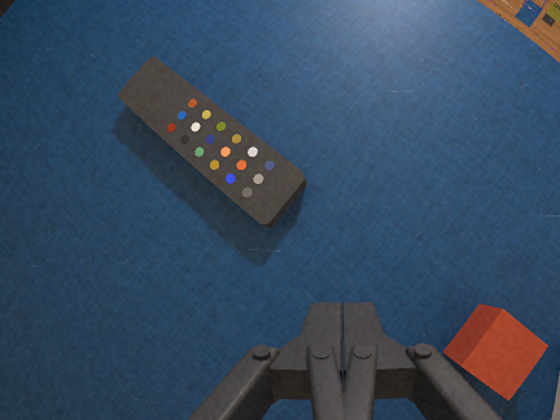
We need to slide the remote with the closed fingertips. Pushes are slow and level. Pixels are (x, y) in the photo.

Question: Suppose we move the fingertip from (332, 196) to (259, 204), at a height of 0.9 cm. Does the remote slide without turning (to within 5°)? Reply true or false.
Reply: false
